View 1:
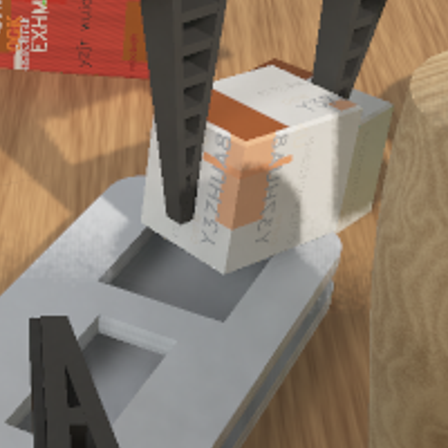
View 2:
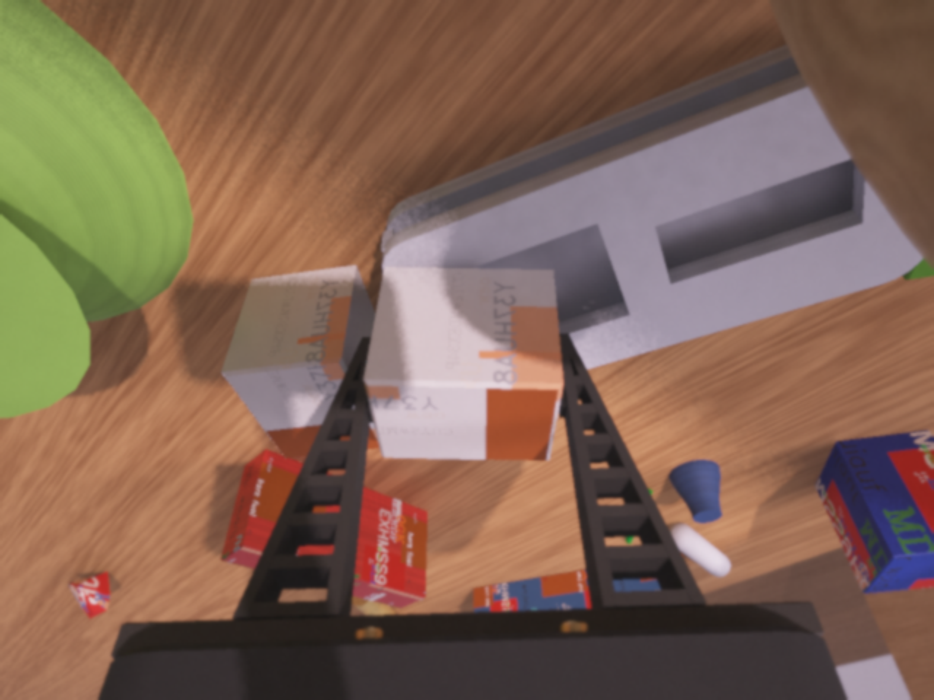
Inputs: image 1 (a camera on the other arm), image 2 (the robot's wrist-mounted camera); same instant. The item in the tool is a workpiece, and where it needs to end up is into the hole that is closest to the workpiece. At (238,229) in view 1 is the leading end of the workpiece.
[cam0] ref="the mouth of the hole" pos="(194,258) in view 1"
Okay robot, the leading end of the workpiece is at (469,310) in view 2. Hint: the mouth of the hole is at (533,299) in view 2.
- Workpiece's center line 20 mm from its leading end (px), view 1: (249,163)
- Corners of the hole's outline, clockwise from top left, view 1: (169,201), (287,236), (223,322), (97,281)
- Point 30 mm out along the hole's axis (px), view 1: (206,160)
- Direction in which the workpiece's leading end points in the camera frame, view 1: [-0.05, 0.82, 0.56]
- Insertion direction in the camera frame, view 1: [-0.02, 0.79, 0.61]
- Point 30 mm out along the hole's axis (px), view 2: (545,384)
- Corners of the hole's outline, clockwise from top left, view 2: (430,283), (597,223), (630,314), (482,360)
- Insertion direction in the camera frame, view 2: [-0.03, -0.74, 0.67]
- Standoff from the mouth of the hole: 1.7 mm
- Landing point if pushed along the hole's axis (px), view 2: (469,305)
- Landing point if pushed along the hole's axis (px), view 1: (237,234)
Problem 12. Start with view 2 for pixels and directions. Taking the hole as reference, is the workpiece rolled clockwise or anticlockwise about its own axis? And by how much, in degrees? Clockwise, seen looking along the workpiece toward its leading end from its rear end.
24° clockwise
